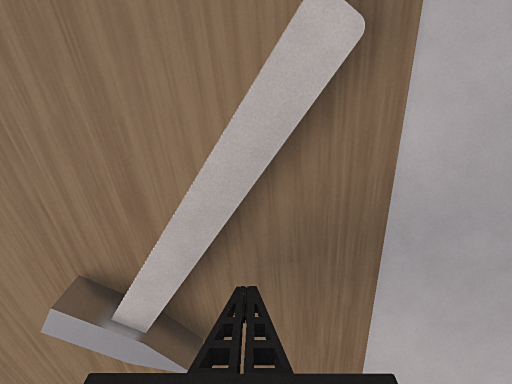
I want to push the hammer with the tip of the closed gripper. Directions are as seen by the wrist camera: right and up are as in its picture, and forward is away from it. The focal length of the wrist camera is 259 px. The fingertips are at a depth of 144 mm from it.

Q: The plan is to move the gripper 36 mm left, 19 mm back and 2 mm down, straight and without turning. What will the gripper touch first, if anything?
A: Nothing
